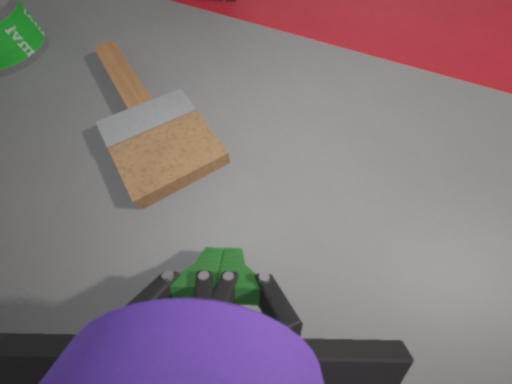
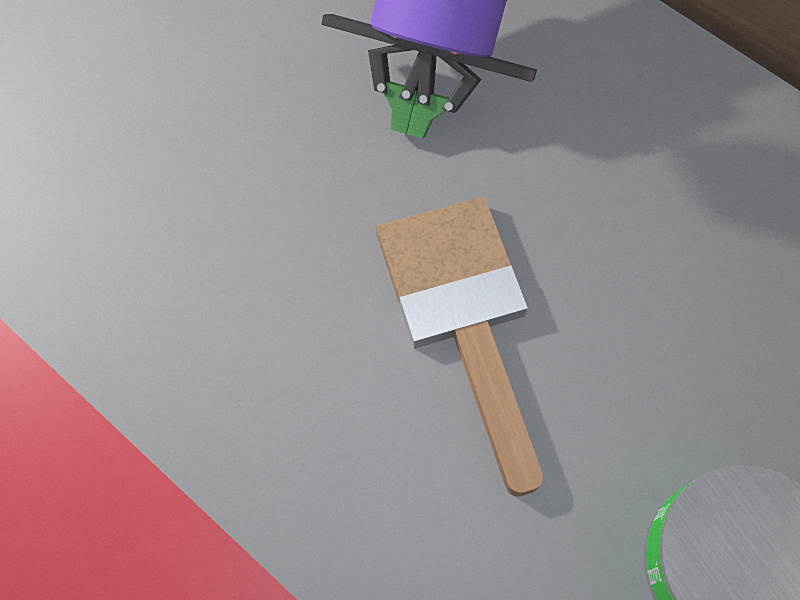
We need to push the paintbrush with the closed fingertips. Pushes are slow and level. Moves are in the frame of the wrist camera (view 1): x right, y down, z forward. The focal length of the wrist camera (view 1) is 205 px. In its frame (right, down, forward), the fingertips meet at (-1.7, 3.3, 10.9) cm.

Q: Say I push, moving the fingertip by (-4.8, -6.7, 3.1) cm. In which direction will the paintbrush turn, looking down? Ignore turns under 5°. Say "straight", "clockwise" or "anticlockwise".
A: straight
